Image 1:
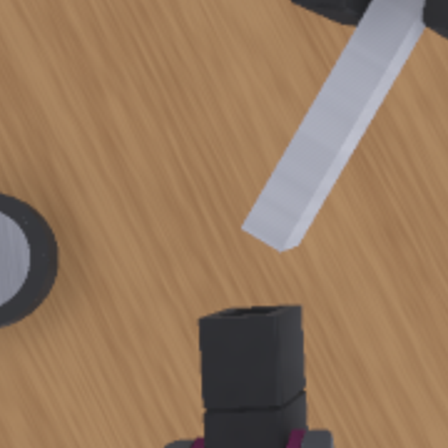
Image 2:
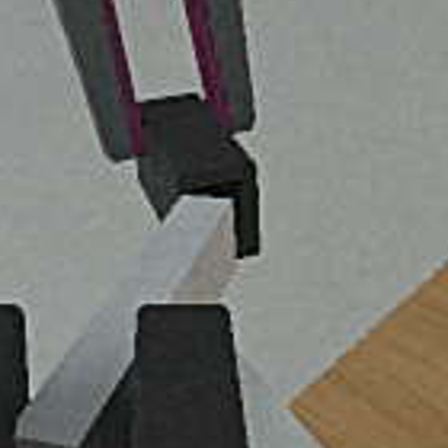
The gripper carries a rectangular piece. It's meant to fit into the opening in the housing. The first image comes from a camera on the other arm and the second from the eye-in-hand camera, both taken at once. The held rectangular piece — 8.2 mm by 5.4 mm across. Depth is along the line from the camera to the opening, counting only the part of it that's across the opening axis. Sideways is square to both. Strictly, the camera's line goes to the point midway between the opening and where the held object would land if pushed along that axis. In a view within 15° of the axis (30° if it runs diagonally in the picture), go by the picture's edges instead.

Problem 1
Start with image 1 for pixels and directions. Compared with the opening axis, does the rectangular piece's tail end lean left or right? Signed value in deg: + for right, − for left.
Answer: 32
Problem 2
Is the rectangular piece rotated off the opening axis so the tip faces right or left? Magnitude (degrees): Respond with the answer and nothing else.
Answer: left, 32°
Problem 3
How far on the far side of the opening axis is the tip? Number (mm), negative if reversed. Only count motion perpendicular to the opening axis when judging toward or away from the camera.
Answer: -5
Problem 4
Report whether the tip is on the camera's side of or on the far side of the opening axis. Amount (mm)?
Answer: camera's side, 5 mm
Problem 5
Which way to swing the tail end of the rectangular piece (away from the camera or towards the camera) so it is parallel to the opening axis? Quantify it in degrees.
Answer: away, 13°
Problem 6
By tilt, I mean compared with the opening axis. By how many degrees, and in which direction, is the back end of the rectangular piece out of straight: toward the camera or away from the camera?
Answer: 13°, toward the camera
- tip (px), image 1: (270, 237)
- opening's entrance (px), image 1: (252, 311)
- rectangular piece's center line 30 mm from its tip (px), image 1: (396, 19)
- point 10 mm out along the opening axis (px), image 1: (247, 230)
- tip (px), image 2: (209, 232)
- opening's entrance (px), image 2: (219, 216)
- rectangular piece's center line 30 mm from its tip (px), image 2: (95, 414)
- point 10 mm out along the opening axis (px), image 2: (248, 260)
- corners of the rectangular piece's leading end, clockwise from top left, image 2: (182, 195), (232, 199), (236, 269), (187, 264)
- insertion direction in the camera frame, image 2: [-0.24, -0.38, 0.89]
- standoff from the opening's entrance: 9 mm
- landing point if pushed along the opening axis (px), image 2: (186, 194)
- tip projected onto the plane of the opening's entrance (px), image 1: (274, 313)
